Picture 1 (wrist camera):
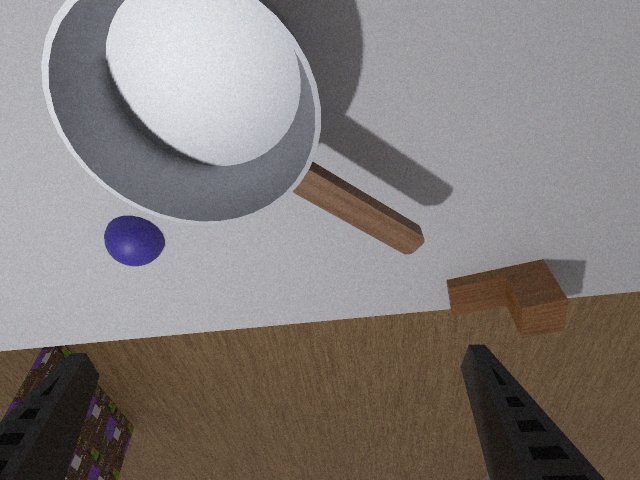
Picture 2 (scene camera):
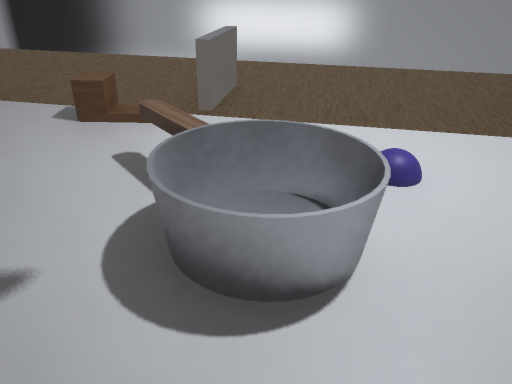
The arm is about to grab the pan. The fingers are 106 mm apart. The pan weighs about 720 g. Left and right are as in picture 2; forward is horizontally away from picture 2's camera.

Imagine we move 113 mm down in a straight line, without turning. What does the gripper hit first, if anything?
Nothing
